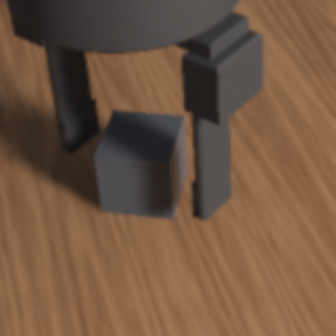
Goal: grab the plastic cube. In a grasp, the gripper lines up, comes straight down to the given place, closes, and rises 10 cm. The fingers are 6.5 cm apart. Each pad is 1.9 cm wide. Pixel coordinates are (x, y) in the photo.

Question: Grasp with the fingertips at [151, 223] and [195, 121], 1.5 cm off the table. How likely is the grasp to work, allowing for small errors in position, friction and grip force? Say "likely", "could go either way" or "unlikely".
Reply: likely
